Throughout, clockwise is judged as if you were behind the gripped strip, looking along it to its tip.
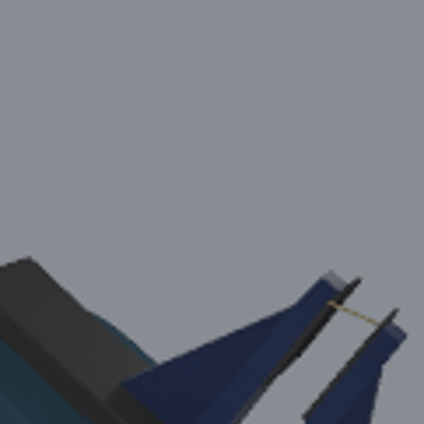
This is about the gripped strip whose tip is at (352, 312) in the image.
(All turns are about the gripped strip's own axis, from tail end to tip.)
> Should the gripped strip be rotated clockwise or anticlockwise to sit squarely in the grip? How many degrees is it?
16.6° anticlockwise
